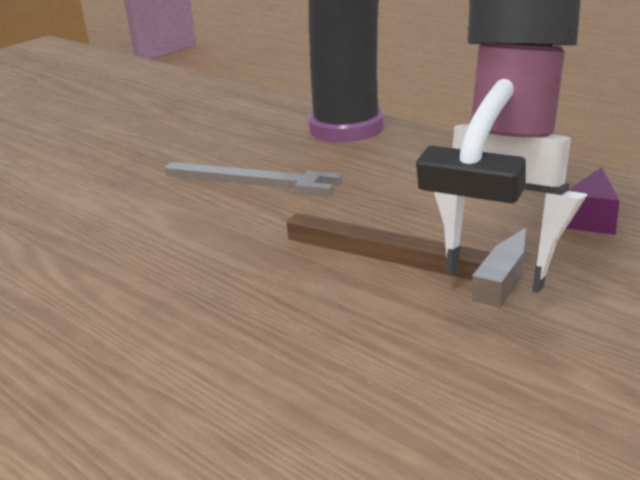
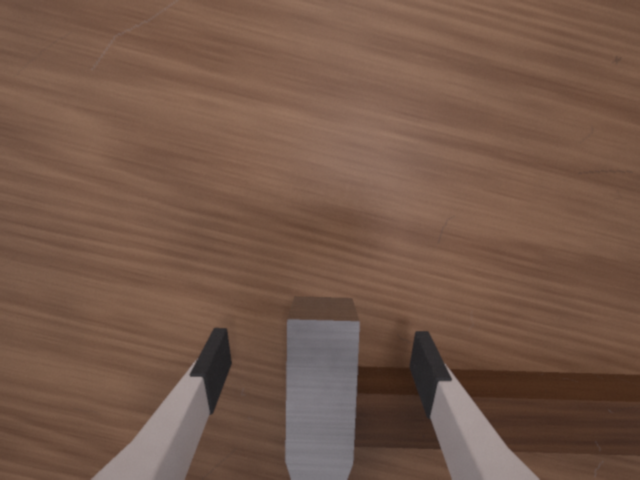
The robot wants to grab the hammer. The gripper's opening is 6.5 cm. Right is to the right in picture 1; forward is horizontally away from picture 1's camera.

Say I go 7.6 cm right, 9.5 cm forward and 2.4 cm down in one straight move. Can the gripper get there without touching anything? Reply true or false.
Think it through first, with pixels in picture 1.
Path of the gripper's tip: [493, 280] to [559, 243]
Height above the table: 1.4 cm to -1.0 cm
After 0.6 cm, a finger hits the hammer at [462, 259].
Answer: false
